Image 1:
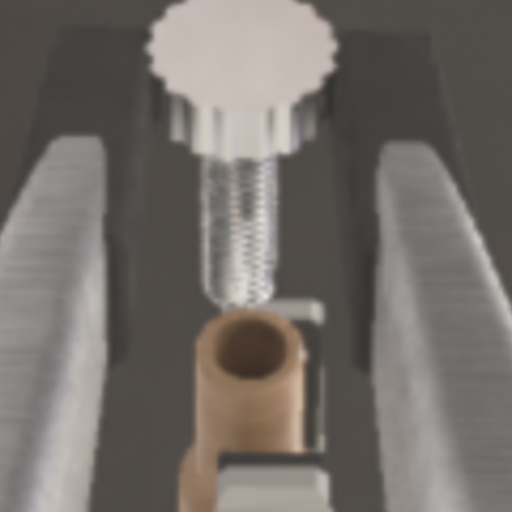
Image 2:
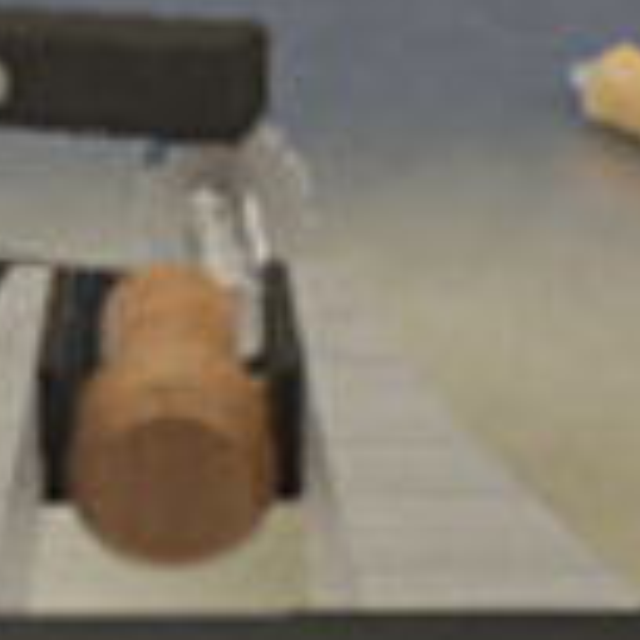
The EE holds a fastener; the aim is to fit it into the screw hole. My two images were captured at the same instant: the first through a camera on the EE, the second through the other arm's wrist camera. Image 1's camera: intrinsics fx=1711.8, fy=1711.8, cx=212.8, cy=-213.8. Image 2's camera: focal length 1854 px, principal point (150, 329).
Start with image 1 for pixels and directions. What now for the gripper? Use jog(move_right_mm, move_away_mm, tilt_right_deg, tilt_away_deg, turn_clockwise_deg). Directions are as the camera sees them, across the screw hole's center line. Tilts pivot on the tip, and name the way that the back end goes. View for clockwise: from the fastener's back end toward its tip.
jog(1.0, -4.3, 0, 0, 0)
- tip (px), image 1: (238, 282)
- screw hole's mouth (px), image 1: (250, 348)
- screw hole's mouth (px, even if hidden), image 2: (169, 322)
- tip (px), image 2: (232, 319)
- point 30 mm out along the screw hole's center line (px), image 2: (168, 181)
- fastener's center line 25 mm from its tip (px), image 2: (221, 201)
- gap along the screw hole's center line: 2.9 mm
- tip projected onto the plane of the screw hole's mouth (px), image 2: (234, 335)
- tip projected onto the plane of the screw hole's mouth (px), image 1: (238, 306)
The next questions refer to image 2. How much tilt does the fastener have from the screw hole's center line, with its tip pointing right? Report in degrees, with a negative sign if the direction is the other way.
0
